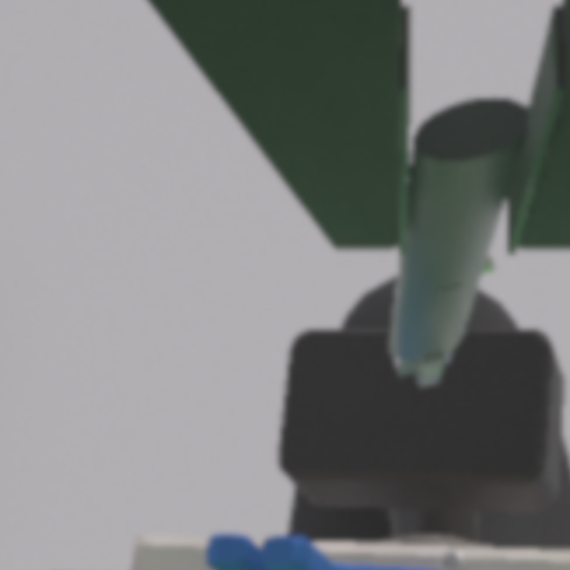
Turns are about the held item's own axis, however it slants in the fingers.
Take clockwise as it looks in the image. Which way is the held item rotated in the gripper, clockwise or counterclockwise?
Counterclockwise

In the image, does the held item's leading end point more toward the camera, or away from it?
Away

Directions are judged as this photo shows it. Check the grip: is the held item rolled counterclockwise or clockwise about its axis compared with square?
Counterclockwise
